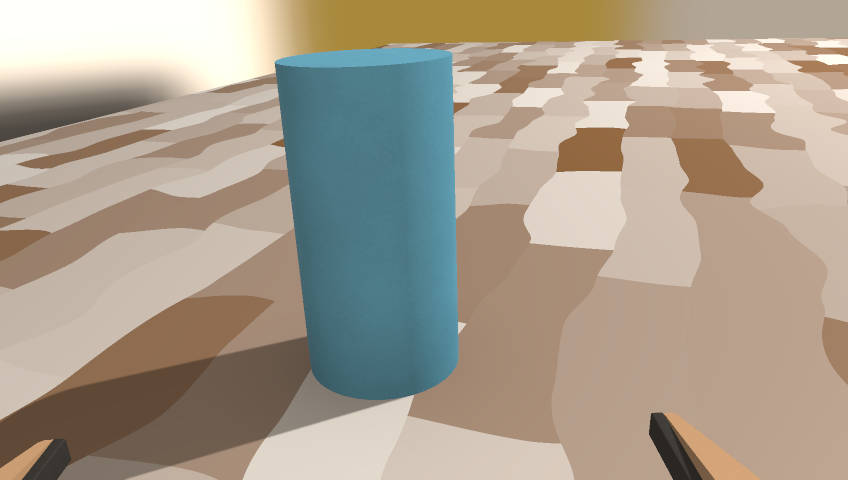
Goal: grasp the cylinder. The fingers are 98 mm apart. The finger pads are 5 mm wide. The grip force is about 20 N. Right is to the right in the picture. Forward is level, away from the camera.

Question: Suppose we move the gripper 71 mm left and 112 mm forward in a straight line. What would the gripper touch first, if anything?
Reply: The cylinder
